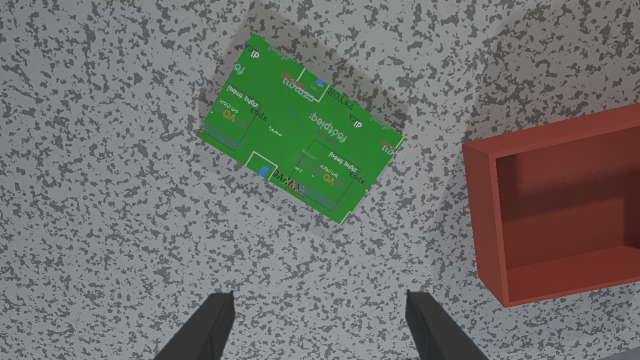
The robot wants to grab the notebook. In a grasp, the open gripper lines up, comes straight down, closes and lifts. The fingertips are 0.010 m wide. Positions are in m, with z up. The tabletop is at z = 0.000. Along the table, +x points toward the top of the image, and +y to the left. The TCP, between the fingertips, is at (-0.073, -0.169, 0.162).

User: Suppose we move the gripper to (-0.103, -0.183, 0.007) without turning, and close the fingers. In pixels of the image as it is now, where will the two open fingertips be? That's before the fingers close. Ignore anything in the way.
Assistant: (304, 212) and (370, 212)

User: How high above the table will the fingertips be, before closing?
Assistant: 0.007 m

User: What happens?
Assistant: It slips out as the fingers close.
